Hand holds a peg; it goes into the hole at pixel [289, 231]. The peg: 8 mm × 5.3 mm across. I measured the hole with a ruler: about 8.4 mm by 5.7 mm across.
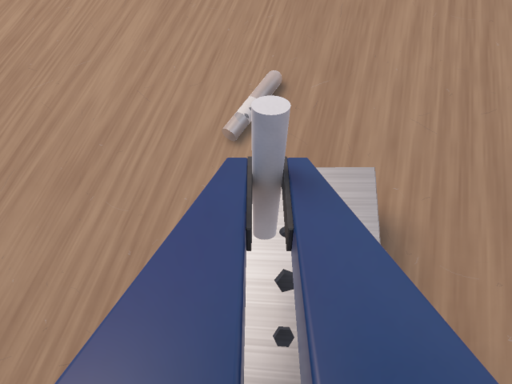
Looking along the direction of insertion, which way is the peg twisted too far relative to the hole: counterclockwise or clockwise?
counterclockwise
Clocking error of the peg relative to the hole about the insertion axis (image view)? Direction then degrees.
CCW 5 deg
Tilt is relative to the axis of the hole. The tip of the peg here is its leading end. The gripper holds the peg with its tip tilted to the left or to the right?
The tip is tilted to the left.
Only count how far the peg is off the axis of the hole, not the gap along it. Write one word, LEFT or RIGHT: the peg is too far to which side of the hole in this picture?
LEFT
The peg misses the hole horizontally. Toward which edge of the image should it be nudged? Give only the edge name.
right
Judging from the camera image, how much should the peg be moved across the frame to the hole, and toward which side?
9.2 mm toward the right
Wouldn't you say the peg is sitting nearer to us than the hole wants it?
Yes
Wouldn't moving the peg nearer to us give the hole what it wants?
No
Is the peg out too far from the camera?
No
